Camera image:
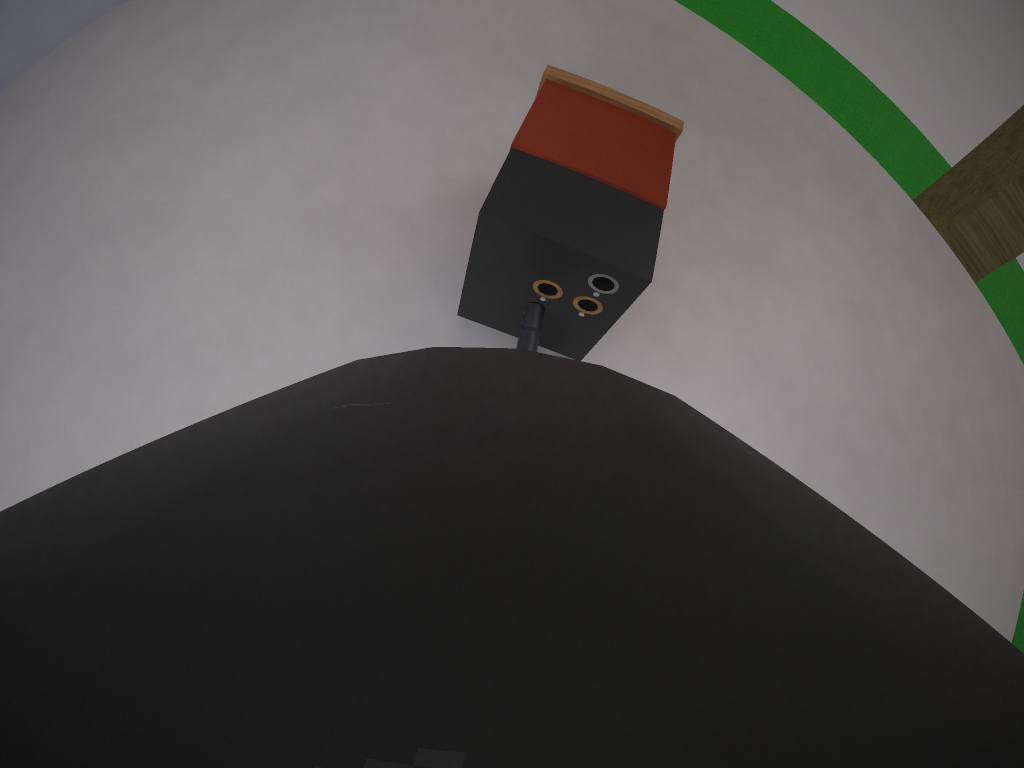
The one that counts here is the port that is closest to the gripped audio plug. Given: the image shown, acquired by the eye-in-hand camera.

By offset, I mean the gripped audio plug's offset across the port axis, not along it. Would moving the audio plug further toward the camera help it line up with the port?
No
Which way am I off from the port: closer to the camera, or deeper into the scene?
Closer to the camera.
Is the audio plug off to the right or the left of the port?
It's off to the left.
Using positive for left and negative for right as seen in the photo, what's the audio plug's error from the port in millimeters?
+2.0 mm
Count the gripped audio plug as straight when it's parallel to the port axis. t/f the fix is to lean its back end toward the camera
true
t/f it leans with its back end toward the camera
false
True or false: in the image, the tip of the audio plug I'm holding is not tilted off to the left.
False
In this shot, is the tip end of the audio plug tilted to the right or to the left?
It's tilted to the left.
